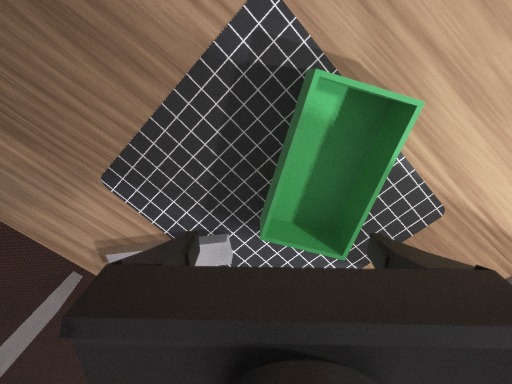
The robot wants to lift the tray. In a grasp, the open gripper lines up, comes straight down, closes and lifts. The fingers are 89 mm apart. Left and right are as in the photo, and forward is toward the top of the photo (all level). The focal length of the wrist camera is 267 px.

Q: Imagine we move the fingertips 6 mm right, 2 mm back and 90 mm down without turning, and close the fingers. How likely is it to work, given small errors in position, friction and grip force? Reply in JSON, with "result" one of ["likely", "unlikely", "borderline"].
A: {"result": "likely"}

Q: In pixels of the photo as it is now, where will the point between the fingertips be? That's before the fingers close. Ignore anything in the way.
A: (282, 182)

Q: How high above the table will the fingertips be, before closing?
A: 36 mm
